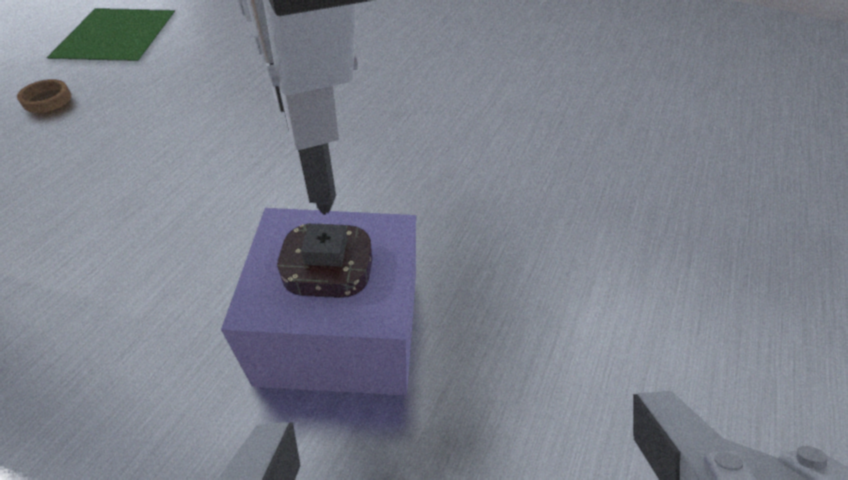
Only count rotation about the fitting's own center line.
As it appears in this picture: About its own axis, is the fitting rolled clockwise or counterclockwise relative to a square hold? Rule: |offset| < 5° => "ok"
clockwise

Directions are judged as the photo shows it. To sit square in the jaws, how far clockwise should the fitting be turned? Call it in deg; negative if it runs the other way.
-31

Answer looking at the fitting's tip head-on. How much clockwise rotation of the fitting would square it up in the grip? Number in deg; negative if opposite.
31
